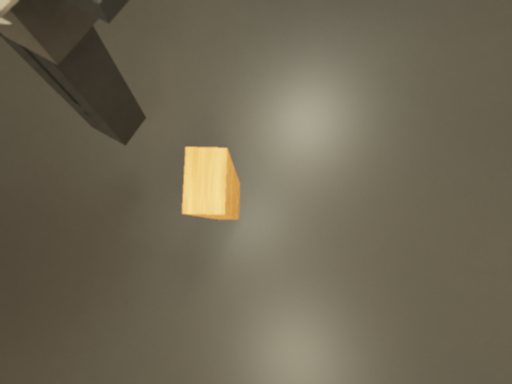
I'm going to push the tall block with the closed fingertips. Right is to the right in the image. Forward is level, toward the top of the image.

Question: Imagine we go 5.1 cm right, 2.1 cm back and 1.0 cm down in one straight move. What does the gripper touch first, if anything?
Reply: The tall block
